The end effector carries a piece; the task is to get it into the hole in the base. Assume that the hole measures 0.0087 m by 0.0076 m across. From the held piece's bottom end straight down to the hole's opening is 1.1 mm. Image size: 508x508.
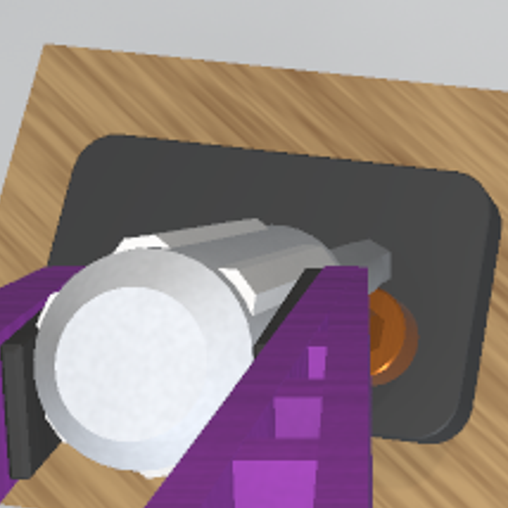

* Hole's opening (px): [359, 331]
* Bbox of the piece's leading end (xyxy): [349, 243, 388, 286]
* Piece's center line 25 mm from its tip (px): [337, 277]
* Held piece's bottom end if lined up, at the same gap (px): [357, 330]
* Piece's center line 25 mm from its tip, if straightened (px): [326, 232]
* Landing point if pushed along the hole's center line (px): [370, 266]

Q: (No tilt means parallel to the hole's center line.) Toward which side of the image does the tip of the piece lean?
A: Left

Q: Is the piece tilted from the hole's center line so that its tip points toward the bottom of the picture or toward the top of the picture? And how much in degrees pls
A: 15° up

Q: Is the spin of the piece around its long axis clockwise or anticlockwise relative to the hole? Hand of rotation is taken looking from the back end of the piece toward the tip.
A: Anticlockwise

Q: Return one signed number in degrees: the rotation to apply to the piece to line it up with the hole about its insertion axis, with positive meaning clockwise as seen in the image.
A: 7

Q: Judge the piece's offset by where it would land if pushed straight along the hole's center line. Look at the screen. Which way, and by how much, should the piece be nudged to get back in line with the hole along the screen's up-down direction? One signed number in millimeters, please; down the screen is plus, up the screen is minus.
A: +10.4 mm
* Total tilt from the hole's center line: 16°
